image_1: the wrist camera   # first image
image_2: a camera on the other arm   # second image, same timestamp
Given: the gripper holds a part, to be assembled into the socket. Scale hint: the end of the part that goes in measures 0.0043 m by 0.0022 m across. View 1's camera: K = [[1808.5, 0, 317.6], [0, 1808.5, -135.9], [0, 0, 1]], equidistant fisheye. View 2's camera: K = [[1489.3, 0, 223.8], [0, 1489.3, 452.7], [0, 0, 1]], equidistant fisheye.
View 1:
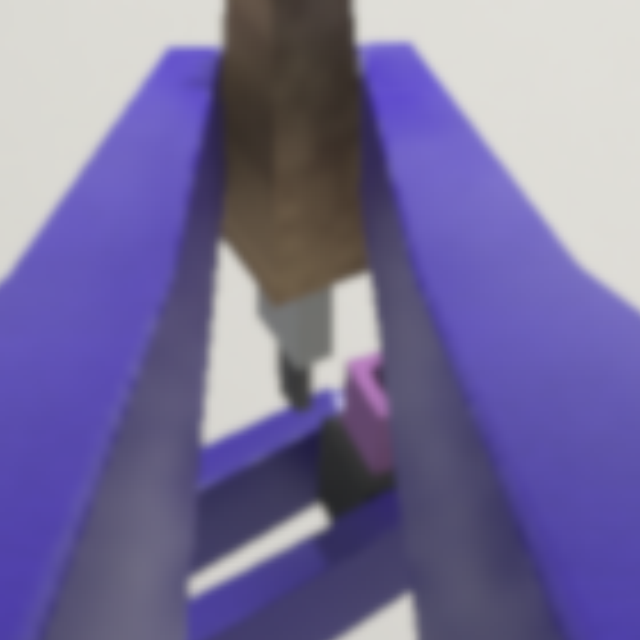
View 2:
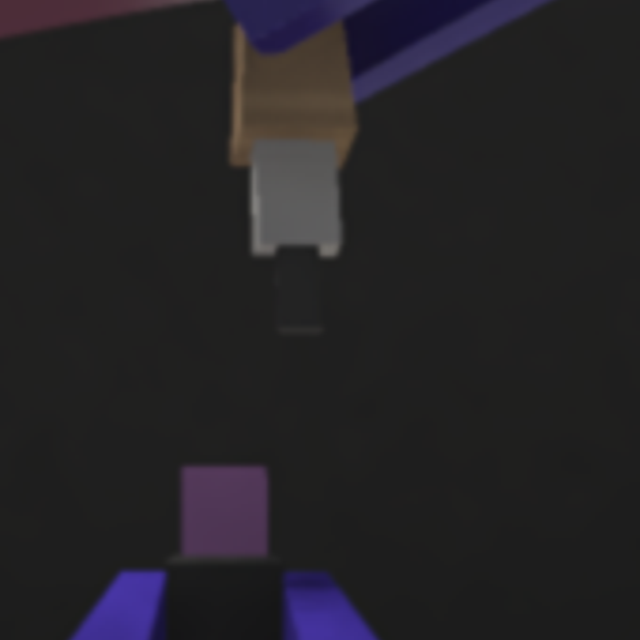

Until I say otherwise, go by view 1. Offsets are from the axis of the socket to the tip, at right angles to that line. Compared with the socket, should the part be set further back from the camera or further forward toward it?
Further back
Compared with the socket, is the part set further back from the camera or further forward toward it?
Further forward
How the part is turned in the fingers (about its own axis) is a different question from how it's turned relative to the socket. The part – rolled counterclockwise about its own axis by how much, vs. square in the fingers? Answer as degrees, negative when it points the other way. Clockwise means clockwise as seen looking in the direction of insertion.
27
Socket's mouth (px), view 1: (389, 379)
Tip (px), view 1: (295, 397)
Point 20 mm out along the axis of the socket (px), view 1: (404, 231)
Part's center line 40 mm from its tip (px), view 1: (289, 36)
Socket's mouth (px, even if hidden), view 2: (224, 473)
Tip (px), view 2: (301, 330)
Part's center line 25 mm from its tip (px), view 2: (289, 82)
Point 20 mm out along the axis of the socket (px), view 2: (224, 281)
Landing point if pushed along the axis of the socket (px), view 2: (302, 438)
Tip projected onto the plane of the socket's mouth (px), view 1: (292, 469)
